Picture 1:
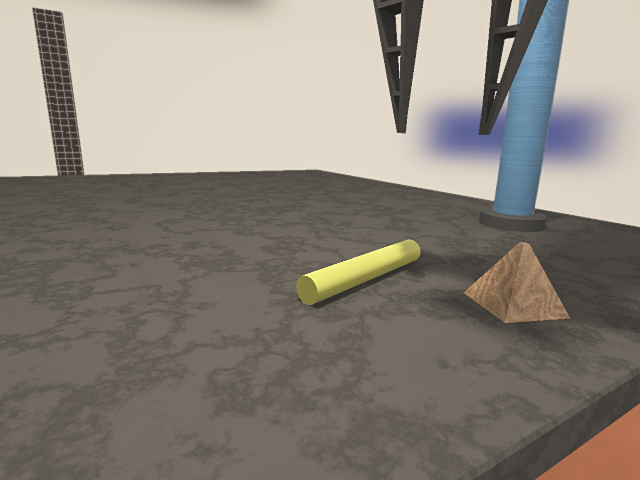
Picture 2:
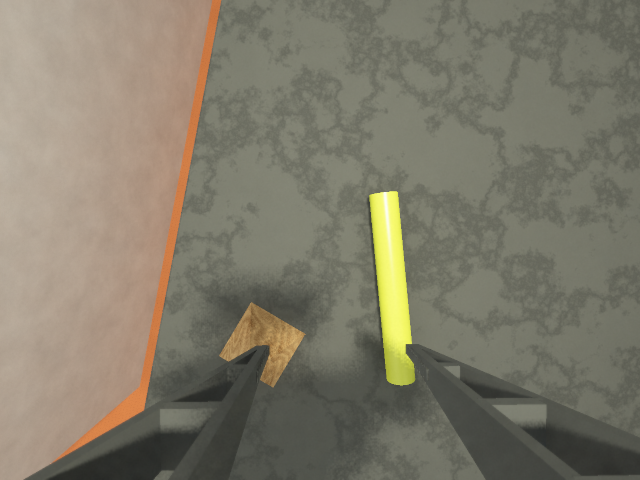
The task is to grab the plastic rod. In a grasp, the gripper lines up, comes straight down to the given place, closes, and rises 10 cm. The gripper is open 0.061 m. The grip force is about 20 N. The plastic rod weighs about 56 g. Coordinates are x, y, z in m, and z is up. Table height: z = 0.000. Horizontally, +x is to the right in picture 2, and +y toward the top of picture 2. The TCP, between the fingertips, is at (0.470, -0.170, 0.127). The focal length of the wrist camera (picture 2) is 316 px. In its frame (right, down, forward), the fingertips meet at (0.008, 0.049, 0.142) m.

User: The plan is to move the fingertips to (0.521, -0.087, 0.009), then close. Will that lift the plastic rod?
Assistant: Yes

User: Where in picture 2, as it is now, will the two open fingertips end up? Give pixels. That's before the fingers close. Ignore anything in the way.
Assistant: (352, 196) and (426, 196)
